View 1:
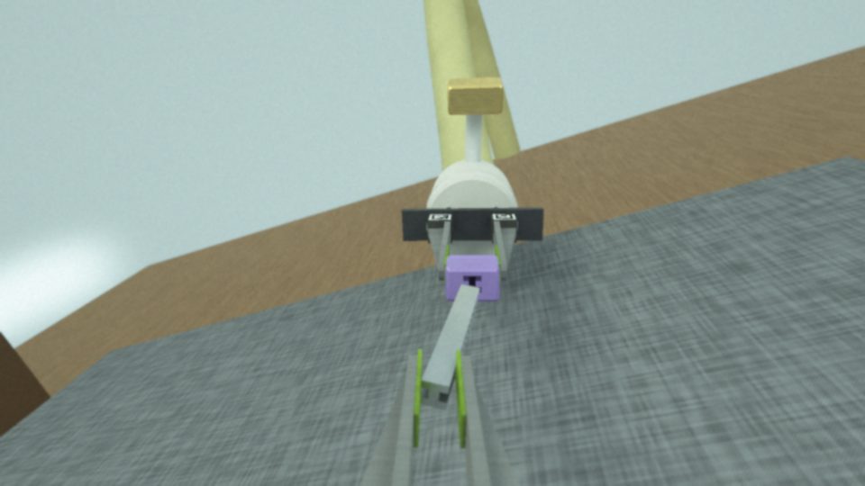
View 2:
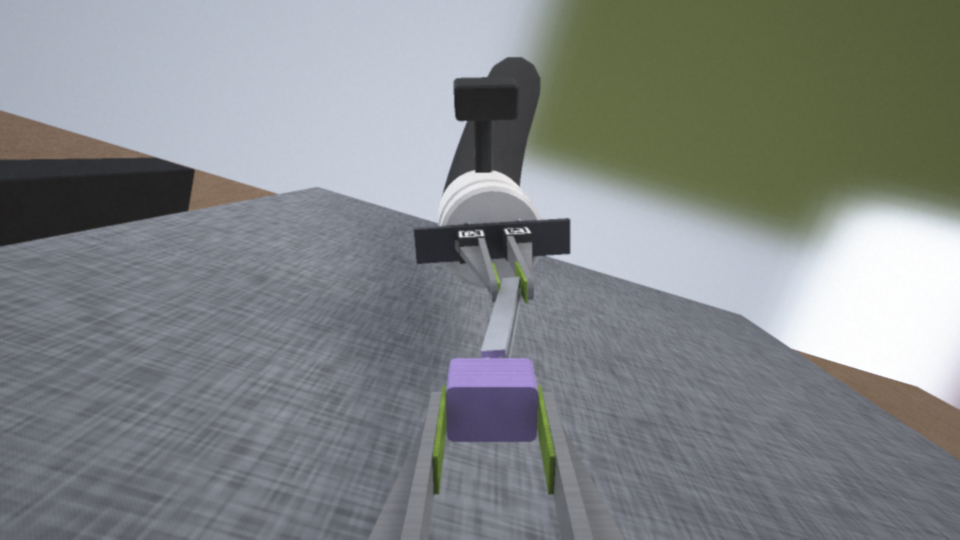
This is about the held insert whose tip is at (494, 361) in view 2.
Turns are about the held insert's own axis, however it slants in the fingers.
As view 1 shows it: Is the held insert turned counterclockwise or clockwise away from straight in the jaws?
Clockwise
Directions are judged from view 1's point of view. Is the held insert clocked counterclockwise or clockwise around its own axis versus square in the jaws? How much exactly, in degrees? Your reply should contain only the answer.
6° clockwise
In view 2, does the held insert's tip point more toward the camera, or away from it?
Toward
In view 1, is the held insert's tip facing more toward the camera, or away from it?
Away
